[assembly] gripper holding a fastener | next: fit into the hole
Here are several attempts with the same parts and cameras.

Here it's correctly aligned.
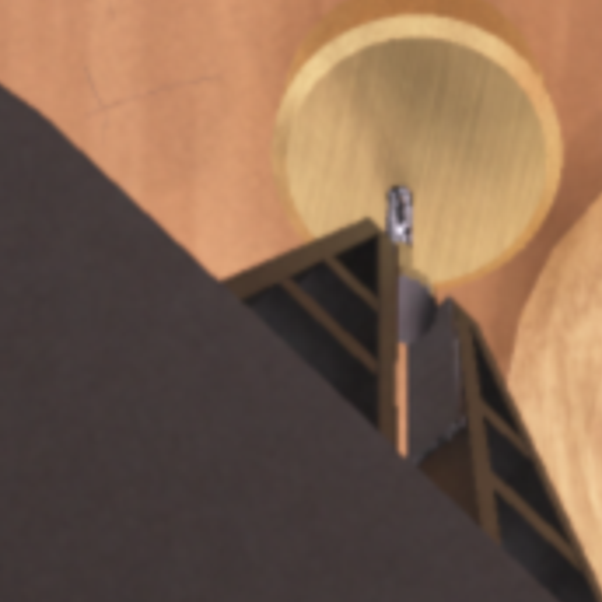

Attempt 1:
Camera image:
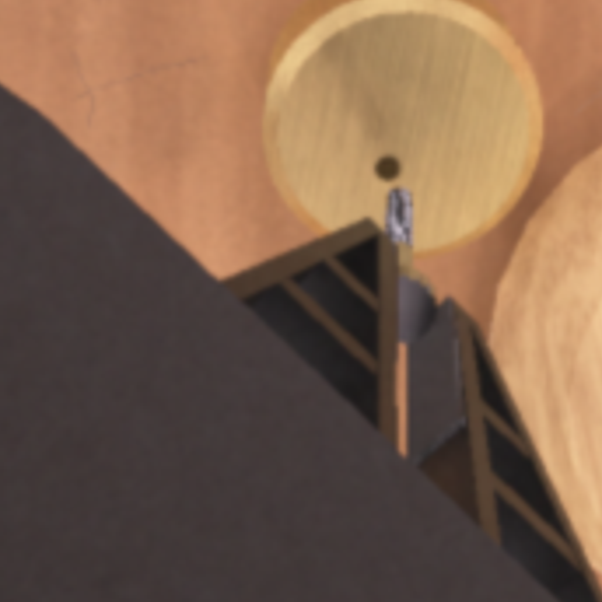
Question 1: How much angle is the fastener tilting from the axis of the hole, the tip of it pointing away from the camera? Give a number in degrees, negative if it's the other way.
-0.2
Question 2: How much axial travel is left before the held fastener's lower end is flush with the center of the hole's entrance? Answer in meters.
0.0057 m
